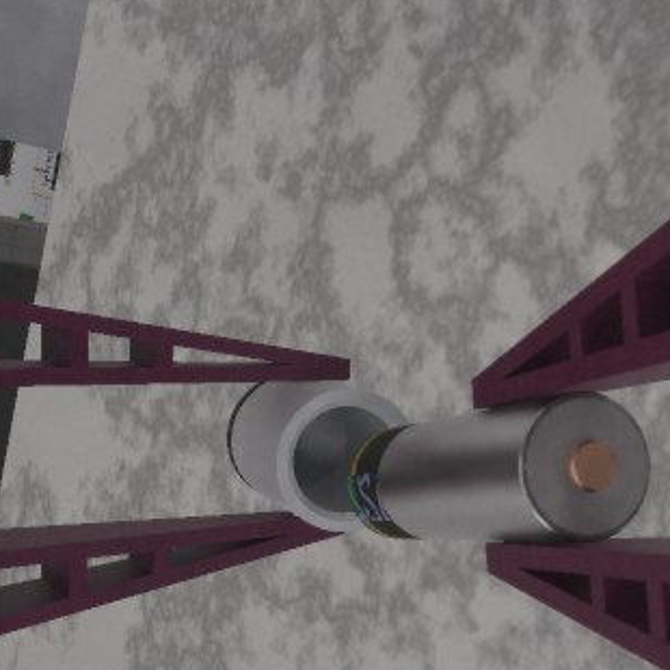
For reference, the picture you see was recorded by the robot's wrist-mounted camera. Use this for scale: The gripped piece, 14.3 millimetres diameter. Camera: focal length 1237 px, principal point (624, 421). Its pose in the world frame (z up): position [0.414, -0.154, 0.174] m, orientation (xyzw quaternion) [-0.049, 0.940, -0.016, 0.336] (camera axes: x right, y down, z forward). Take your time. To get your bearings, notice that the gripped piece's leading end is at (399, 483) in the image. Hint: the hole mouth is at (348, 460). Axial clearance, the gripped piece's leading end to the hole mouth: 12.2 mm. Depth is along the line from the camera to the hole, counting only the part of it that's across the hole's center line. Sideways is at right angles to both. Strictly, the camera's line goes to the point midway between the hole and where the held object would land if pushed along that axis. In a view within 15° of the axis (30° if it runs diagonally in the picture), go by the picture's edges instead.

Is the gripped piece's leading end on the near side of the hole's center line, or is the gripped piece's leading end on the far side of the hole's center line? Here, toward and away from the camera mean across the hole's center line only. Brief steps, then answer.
Tip at (399, 483), hole at (348, 460)
Gap along the axis ≈ 12.2 mm
Pushed straight in, it lands at (367, 469)
Its miss has a component of 20.3 px to the far side
Scale that way ≈ 6.95 px/mm
Offset = 20.3 / 6.95 = 2.9 mm
So: far side
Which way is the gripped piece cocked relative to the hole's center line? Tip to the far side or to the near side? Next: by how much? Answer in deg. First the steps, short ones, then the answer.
Tip at (399, 483)
50 mm back along its center line: (588, 466)
If it were straight, that would be at (592, 565)
The difference has a component of 37.1 px to the near side
At about 9.01 px/mm, that's 37.1 / 9.01 = 4.1 mm
Its back end leans asin(4.1 / 50) = 5° that way, so its tip points to the far side
So: far side, 5°
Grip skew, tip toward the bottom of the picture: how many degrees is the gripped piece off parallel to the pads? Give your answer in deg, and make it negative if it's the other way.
0
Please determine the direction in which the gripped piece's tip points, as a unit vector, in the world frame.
[0.93, 0.13, -0.34]
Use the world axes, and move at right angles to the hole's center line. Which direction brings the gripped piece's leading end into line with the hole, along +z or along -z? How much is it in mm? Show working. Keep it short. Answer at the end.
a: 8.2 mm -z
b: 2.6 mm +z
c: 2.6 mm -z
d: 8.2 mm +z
Move toward the bottom of the picture ≈ -0.1 mm, along [0.15, 0.95, 0.28]
Move to the far side ≈ -2.9 mm, along [-0.29, 0.31, -0.90]
z: -0.1 × 0.28 + -2.9 × -0.9 = 2.6 mm
So: b
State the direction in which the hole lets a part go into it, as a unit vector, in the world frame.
[0.95, -0.06, -0.32]
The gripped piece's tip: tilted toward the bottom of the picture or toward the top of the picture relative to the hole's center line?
down
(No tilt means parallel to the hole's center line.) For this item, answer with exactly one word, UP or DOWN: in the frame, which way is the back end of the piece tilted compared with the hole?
UP
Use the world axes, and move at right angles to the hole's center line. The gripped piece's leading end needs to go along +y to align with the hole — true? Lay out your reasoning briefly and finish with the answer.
Move toward the bottom of the picture ≈ -0.1 mm, along [0.15, 0.95, 0.28]
Move to the far side ≈ -2.9 mm, along [-0.29, 0.31, -0.90]
y: -0.1 × 0.95 + -2.9 × 0.31 = -1.0 mm
So: no
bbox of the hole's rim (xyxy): [295, 407, 399, 513]
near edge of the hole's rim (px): (300, 439)
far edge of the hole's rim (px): (395, 480)
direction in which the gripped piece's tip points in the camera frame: [-0.51, 0.07, 0.86]
